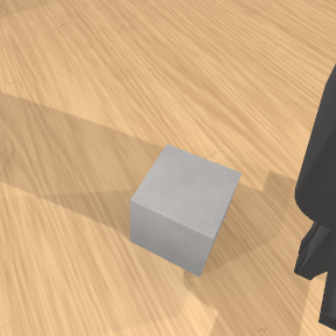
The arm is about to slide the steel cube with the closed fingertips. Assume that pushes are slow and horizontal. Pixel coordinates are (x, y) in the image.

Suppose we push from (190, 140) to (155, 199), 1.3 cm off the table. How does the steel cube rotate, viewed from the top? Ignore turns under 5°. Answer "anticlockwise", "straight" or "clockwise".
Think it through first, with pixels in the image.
In the image, it goes mostly down.
The center of mass is at (182, 209). Projected to the push's height, it's at (181, 216).
The push's line passes left of the center of mass.
Pushing down, left of the center of mass, turns it counterclockwise.
Answer: anticlockwise
